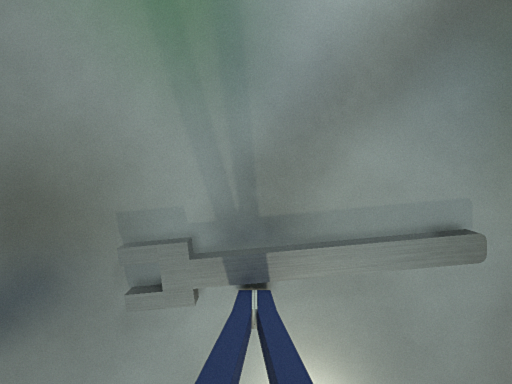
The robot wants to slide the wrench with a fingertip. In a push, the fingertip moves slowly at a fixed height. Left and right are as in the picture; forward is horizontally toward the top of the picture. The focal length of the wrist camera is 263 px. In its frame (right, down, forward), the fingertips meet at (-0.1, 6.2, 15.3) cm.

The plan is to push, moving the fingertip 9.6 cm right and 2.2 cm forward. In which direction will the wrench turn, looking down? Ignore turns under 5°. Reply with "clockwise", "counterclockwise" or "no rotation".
no rotation
